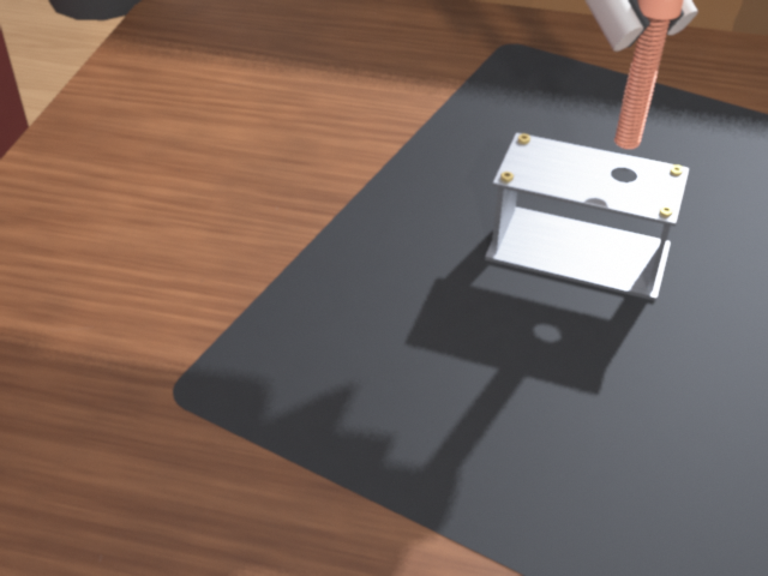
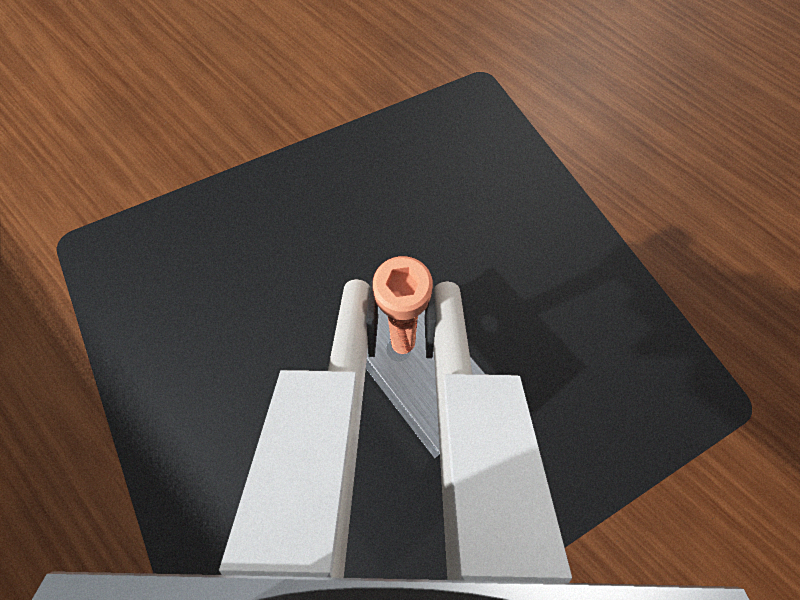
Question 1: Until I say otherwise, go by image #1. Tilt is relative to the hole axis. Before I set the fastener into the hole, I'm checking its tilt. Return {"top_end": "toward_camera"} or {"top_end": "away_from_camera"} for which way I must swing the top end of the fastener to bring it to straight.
{"top_end": "toward_camera"}
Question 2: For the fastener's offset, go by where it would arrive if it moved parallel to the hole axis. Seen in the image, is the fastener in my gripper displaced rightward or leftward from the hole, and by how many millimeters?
Leftward, 1.9 mm
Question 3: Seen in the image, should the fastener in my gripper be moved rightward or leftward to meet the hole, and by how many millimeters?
Rightward, 1.9 mm
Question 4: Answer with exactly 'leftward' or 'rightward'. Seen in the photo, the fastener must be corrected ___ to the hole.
rightward
